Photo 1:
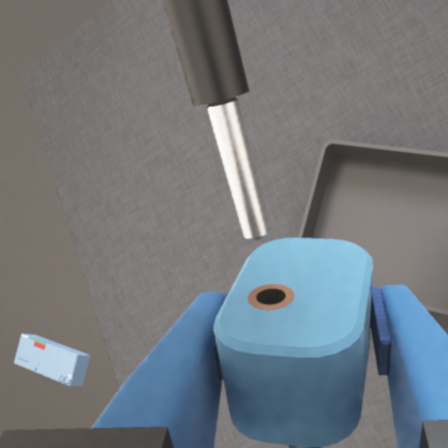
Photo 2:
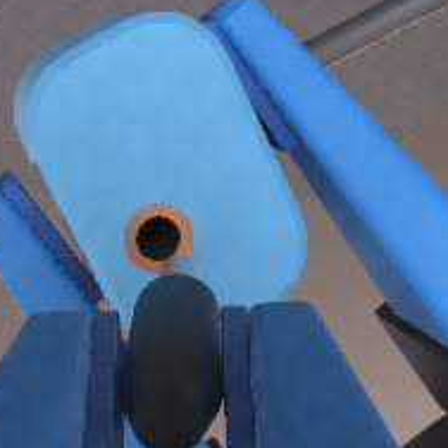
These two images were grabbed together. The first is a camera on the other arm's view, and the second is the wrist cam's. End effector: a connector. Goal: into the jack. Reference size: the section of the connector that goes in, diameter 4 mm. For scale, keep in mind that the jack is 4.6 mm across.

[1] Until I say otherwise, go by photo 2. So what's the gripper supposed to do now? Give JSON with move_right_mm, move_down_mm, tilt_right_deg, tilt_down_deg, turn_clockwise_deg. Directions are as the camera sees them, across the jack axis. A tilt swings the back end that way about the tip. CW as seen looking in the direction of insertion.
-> {"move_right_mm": -0.2, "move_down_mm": -1.6, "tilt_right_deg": 11, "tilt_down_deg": -1, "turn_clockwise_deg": 0}
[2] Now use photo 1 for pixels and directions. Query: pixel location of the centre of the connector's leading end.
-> (258, 236)
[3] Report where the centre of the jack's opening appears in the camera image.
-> (271, 296)
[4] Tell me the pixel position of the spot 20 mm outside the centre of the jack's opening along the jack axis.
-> (258, 167)
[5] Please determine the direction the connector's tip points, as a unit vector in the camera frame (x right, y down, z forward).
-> [0.22, 0.84, 0.49]
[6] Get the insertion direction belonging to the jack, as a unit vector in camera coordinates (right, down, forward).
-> [0.06, 0.80, 0.60]
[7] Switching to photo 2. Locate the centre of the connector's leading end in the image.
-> (179, 273)
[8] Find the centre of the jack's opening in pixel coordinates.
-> (158, 238)
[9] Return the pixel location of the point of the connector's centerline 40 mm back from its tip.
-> (171, 390)
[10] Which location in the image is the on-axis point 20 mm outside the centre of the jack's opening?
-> (196, 274)
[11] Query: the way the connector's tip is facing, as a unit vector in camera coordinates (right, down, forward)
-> [0.05, -0.29, 0.96]
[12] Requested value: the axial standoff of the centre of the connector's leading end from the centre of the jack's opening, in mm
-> 10.9 mm
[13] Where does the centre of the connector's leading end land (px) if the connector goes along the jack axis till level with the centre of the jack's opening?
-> (160, 254)
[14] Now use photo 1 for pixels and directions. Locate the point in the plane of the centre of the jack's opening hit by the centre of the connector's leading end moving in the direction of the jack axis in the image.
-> (265, 301)
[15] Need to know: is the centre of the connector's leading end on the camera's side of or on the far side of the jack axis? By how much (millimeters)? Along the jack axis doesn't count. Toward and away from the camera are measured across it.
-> Camera's side, 1.3 mm
